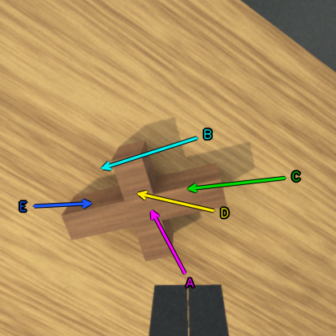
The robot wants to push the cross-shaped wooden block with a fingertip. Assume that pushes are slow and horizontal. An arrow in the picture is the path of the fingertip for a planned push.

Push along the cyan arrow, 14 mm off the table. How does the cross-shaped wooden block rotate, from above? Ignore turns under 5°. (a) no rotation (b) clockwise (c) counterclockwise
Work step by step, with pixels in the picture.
The push goes from (196, 138) to (103, 167).
In the picture, it goes mostly left.
The center of mass is at (145, 200).
The push's line passes above the center of mass.
Pushing left, above the center of mass, turns it counterclockwise.
Answer: c
